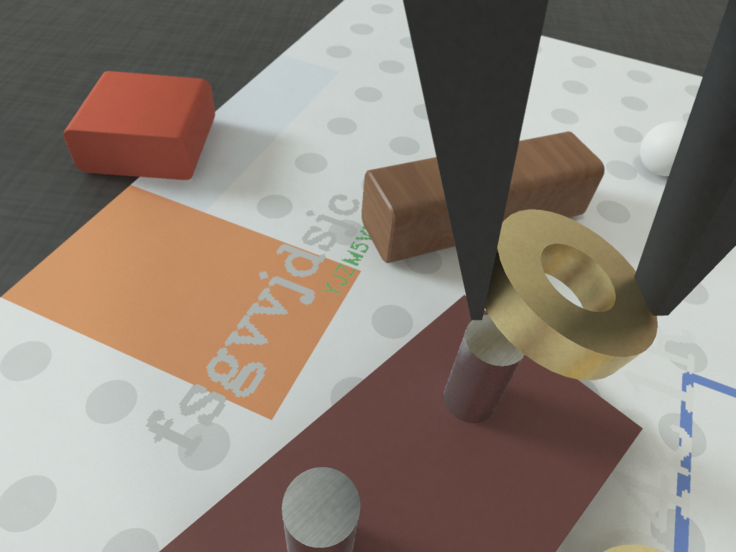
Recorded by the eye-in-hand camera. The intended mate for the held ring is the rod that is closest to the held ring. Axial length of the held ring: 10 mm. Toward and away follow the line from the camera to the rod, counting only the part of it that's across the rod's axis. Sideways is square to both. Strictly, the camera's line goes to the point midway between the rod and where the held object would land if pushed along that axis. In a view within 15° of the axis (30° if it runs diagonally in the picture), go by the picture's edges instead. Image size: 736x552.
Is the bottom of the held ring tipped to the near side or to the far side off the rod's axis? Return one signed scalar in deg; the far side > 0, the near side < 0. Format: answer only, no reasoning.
-9

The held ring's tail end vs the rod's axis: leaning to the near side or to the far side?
far side

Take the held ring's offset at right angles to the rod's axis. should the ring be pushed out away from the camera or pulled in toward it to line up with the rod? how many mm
pulled in toward the camera, 4.9 mm

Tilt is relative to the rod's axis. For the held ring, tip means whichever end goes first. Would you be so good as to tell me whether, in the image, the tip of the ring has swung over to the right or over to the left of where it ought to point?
It has swung 15° over to the left.
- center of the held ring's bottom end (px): (551, 302)
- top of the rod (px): (495, 339)
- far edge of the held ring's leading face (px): (567, 257)
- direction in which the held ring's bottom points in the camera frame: [-0.36, 0.61, 0.70]
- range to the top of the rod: 13.7 cm
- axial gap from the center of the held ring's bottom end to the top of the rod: 14.4 mm
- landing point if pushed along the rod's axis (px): (531, 339)
